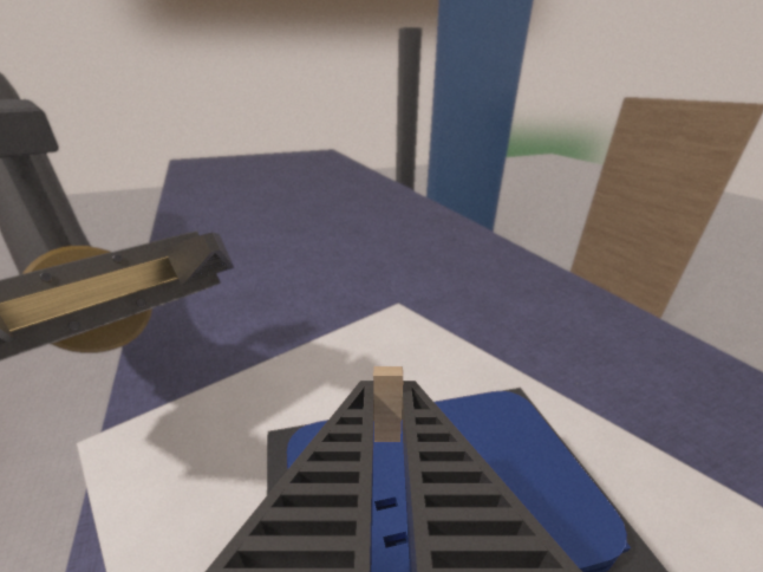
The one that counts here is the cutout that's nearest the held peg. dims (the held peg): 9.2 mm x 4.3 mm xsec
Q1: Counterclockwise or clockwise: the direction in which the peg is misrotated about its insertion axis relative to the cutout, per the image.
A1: clockwise
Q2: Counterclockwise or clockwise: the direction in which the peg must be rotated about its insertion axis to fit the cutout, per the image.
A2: counterclockwise
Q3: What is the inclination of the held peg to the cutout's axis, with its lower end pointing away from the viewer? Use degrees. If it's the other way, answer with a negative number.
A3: 1
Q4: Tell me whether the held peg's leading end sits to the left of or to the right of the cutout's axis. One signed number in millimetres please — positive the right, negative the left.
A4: 0.0
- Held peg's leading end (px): [387, 438]
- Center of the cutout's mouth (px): [386, 503]
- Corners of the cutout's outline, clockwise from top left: [374, 501], [395, 496], [398, 506], [376, 511]
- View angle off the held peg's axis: 39 deg
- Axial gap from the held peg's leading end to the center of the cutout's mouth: 41.6 mm
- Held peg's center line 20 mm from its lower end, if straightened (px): [387, 397]
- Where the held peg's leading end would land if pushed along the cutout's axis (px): [386, 503]
